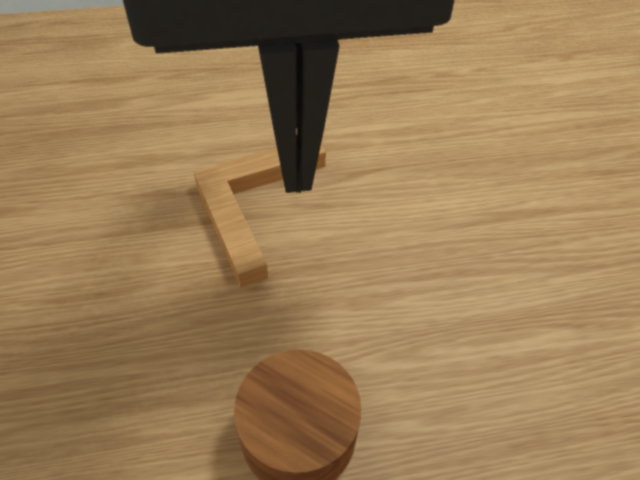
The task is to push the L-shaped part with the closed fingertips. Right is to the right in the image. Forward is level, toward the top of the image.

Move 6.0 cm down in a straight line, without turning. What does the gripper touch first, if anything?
Nothing
